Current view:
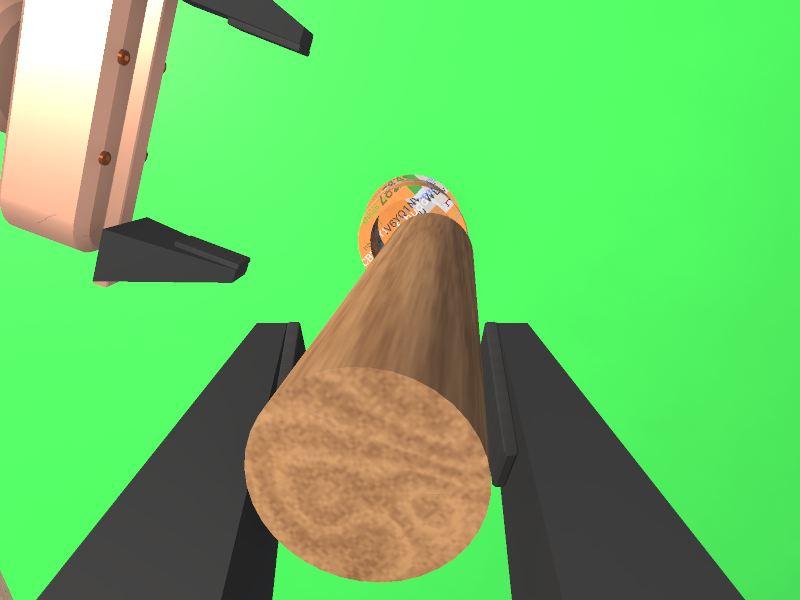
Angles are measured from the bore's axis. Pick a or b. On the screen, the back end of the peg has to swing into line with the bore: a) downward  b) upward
b
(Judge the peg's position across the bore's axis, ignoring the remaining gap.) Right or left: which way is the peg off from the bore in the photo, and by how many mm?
Right, 6.0 mm
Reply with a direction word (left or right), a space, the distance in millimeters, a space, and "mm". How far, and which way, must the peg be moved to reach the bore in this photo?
left 6.0 mm
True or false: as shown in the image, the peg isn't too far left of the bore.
True
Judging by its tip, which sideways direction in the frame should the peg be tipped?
Left
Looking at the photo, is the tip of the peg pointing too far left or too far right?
It's pointing too far right.
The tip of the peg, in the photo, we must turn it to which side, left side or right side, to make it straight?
left
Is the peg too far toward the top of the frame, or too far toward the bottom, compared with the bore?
Too far toward the bottom
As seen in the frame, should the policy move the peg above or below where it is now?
Above
